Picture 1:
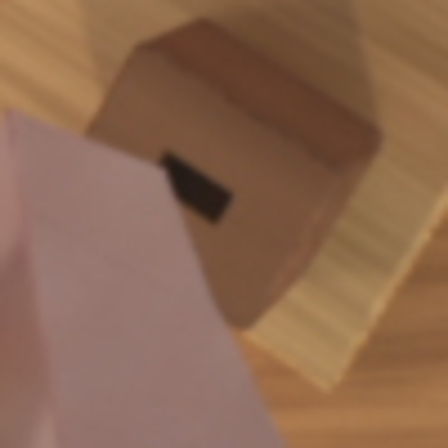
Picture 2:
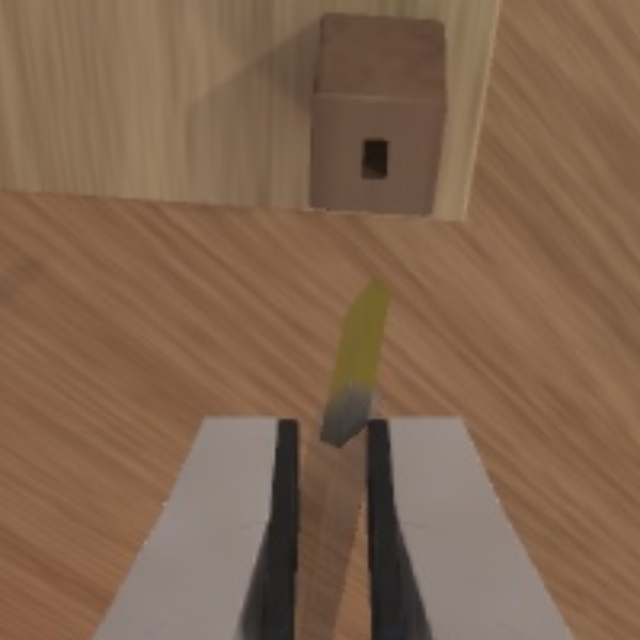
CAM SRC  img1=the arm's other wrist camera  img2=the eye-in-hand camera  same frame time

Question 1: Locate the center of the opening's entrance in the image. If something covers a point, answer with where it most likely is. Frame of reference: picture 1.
[190, 187]
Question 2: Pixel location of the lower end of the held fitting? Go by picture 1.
[112, 267]
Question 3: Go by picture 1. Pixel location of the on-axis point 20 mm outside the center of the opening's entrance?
[104, 247]
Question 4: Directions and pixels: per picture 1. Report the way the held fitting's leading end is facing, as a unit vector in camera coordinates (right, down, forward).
[0.36, 0.06, 0.93]
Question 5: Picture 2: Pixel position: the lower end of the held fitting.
[370, 290]
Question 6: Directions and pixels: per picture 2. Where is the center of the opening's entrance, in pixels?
[375, 159]
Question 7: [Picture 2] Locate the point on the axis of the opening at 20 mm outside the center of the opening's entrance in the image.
[370, 283]
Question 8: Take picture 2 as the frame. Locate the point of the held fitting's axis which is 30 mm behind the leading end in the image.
[322, 537]
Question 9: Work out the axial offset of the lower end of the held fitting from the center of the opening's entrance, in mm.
22.3 mm
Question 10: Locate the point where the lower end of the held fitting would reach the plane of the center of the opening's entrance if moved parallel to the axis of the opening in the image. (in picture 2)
[375, 150]
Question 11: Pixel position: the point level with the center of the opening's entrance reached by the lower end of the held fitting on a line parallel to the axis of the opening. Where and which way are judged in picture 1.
[207, 198]
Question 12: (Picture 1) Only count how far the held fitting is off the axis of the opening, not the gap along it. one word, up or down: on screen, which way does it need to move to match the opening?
up
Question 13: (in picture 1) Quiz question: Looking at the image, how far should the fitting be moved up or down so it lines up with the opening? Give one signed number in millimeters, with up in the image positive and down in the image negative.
+0.7 mm
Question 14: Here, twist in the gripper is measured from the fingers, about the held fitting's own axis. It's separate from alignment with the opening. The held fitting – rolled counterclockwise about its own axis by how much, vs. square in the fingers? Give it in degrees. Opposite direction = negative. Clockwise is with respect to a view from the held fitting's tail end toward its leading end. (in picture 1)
-27
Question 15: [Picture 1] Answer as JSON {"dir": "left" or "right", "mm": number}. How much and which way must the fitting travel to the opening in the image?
{"dir": "left", "mm": 1.3}
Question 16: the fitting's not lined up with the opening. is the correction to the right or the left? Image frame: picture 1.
to the left
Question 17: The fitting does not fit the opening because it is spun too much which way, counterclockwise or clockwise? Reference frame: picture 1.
clockwise
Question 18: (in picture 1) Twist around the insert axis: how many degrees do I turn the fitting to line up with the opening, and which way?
24°, counterclockwise
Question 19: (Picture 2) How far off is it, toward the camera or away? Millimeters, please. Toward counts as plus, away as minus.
+1.5 mm
